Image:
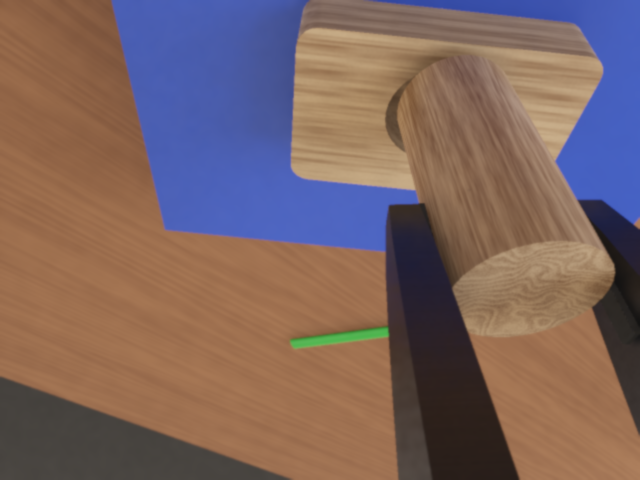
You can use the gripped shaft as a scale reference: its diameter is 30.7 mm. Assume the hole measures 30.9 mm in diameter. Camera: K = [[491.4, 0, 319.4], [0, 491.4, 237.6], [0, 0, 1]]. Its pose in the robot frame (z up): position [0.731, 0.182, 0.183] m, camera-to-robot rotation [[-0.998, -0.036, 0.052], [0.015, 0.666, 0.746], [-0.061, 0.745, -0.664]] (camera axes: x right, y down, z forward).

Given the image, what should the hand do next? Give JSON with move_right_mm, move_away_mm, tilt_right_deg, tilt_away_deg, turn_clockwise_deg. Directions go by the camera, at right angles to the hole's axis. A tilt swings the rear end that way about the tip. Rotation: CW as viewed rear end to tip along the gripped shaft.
{"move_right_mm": -4.3, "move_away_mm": 4.5, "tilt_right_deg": -6, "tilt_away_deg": -2, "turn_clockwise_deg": 0}

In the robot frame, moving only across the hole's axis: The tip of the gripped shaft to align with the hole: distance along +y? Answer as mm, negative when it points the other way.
5.7

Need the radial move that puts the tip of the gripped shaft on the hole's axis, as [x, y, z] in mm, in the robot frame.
[2.6, 5.7, 0.0]

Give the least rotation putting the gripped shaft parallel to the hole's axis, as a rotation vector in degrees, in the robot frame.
[0, 6, 0]

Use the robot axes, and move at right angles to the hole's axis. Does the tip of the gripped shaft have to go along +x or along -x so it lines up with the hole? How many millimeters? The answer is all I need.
+x, 2.6 mm

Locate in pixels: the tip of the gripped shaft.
[453, 107]

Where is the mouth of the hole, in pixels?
[438, 117]

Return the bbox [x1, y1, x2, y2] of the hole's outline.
[385, 68, 494, 159]

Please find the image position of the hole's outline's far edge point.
[447, 157]

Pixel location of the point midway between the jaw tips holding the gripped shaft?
[490, 207]

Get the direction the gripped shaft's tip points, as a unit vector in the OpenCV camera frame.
[-0.04, -0.74, 0.67]

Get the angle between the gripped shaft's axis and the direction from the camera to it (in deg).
37 degrees

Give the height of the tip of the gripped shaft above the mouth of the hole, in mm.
3.6 mm

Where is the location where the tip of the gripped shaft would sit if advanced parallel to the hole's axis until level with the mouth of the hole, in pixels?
[451, 100]
